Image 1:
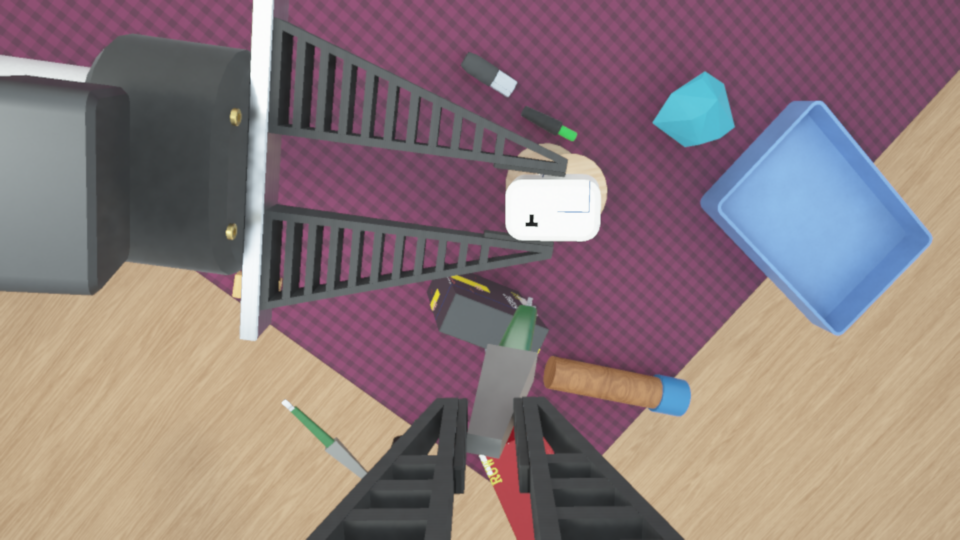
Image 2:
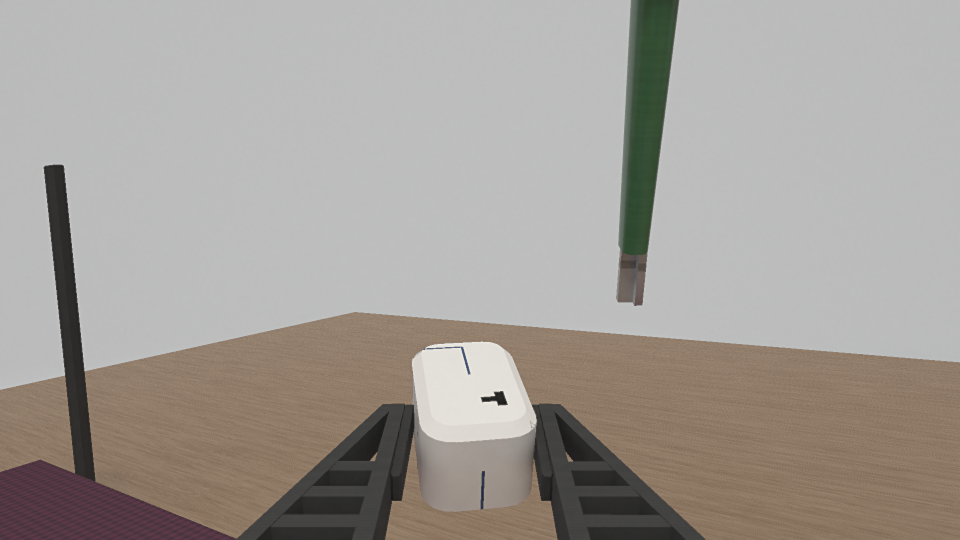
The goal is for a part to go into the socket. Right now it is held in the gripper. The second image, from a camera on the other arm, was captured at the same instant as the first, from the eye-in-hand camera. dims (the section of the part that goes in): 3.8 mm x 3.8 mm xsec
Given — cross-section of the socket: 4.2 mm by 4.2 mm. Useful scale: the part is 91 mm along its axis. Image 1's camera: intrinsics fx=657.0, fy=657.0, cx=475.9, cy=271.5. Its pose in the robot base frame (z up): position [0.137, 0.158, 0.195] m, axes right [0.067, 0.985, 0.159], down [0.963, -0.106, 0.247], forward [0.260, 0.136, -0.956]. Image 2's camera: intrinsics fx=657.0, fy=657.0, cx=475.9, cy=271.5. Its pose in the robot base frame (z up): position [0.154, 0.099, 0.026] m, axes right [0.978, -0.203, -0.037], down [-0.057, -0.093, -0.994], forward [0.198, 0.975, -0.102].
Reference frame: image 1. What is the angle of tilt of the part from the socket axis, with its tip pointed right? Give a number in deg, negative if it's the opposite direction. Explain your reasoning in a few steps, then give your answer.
Tip at x=529, y=303
50 mm back along its center line: x=510, y=361
If it were straight, that would be at x=513, y=371
The difference has a component of 3.3 px left
At about 4.33 px/mm, that's 3.3 / 4.33 = 0.8 mm
Its rear end leans asin(0.8 / 50) = 1° that way, so its tip points right
Answer: +1

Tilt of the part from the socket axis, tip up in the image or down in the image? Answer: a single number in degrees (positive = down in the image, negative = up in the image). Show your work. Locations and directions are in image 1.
Tip at x=529, y=303
50 mm back along its center line: x=510, y=361
If it were straight, that would be at x=513, y=371
The difference has a component of 9.5 px up in the image
At about 4.01 px/mm, that's 9.5 / 4.01 = 2.4 mm
Its rear end leans asin(2.4 / 50) = 3° that way, so its tip points down in the image
Answer: +3

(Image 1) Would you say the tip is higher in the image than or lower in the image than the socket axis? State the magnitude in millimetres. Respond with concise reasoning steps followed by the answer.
Tip at x=529, y=303, socket at x=531, y=220
Gap along the axis ≈ 17.1 mm
Pushed straight in, it lands at x=533, y=287
Its miss has a component of 66.4 px down in the image
Scale that way ≈ 3.0 px/mm
Offset = 66.4 / 3.0 = 22.1 mm
Answer: Lower, 22.1 mm

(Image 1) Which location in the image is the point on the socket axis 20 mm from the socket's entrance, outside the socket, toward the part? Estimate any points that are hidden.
x=526, y=234

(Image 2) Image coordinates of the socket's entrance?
x=493, y=398

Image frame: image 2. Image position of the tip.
x=628, y=300

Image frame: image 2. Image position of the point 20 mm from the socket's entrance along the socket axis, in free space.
x=498, y=292

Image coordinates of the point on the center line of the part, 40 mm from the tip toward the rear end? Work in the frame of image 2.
x=650, y=46

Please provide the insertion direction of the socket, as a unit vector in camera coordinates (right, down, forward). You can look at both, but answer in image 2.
[-0.03, 0.92, 0.40]

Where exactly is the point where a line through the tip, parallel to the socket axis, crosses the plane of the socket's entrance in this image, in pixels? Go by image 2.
x=616, y=388
